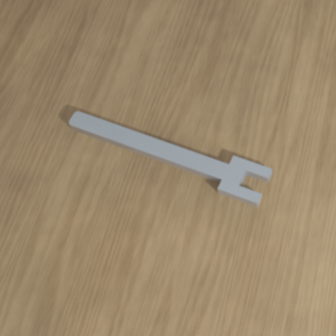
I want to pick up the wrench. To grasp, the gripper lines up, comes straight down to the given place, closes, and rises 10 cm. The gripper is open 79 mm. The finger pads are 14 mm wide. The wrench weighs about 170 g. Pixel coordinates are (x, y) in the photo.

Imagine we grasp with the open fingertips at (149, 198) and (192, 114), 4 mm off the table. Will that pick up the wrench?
Yes.
